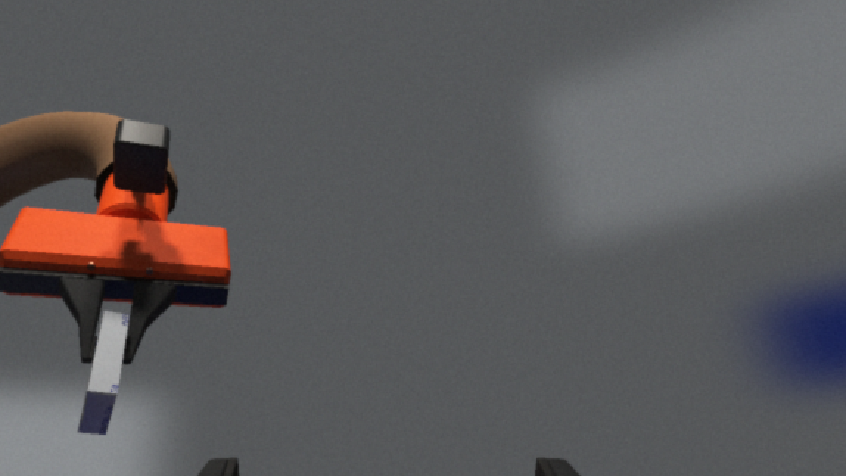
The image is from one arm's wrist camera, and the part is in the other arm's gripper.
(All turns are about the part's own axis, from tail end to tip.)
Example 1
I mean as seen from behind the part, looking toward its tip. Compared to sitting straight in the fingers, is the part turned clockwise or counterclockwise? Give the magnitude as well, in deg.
Counterclockwise, 8.8°
